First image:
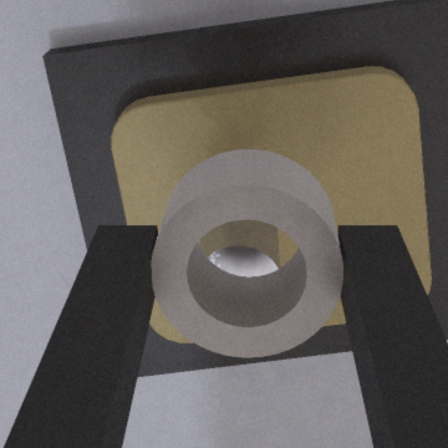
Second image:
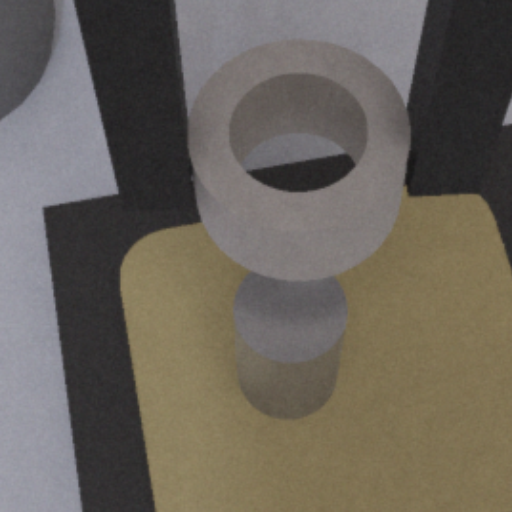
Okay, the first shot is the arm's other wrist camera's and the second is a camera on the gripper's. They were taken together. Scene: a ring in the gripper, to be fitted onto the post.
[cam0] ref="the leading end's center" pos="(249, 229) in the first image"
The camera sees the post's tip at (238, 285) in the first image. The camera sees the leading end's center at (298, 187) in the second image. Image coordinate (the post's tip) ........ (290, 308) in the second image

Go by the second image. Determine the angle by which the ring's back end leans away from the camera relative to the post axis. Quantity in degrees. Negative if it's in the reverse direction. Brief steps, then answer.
Leading end at (298, 187)
10 mm back along its center line: (298, 159)
If it were straight, that would be at (299, 159)
The difference has a component of 0.1 px towards the camera
At about 5.29 px/mm, that's 0.1 / 5.29 = 0.0 mm
Its back end leans asin(0.0 / 10) = 0° that way
So: 0

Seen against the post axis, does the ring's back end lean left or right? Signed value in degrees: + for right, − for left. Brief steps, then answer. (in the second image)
Leading end at (298, 187)
10 mm back along its center line: (298, 159)
If it were straight, that would be at (299, 159)
The difference has a component of 1.5 px left
At about 6.1 px/mm, that's 1.5 / 6.1 = 0.2 mm
Its back end leans asin(0.2 / 10) = 1° that way, so its leading end points right
So: -1

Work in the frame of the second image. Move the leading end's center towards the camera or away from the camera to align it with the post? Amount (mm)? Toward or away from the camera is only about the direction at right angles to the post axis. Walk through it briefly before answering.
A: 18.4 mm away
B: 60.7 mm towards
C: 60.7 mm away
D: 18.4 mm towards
The second image: leading end at (298, 187), post at (290, 308)
The first image: leading end at (249, 229), post at (238, 285)
Let g be the gap along the axis, d the offset away from the second image's camera, and s the offset to the right in the second image
s ≈ 0.3 mm
In the second image it looks 20.8 mm out along the axis: 0.38 g + 0.93 d = 20.8
In the first image it looks -11.3 mm out along the axis: 0.49 g - 0.87 d + 0.08 s = -11.3
Solving: g = 9.6 mm, d = 18.4 mm
So: D
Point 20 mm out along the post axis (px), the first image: (237, 335)
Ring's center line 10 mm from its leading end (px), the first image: (248, 251)
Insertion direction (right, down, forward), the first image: [0.00, -0.31, 0.95]
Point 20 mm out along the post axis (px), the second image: (292, 260)
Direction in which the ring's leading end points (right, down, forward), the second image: [0.06, 0.46, 0.89]
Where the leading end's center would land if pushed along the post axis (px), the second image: (296, 213)
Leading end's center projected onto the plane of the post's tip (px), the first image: (249, 210)
